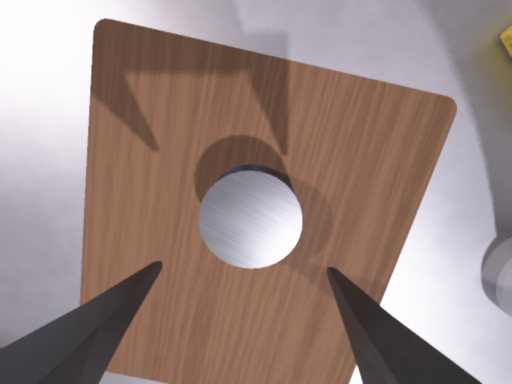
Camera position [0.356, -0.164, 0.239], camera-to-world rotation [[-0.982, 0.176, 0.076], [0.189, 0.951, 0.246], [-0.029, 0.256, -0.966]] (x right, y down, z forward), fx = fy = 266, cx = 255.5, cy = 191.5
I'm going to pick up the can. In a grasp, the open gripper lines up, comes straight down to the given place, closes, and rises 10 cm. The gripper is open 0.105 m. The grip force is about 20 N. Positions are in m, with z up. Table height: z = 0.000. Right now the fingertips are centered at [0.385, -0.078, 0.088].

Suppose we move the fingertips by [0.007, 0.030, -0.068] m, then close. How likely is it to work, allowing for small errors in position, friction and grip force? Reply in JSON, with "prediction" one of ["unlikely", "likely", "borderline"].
{"prediction": "unlikely"}

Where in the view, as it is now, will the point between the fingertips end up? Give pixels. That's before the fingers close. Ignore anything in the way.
[249, 257]
